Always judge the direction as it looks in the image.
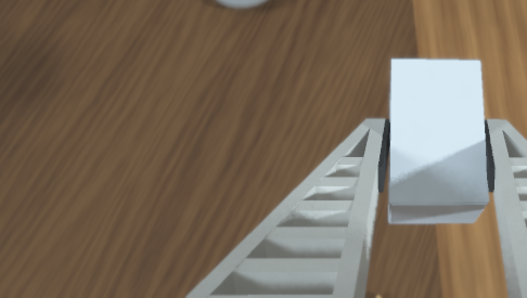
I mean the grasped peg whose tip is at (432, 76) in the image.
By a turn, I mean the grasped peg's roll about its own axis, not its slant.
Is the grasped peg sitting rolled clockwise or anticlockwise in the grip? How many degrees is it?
Clockwise, 4°

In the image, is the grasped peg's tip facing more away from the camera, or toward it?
Away

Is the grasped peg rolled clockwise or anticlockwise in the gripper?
Clockwise
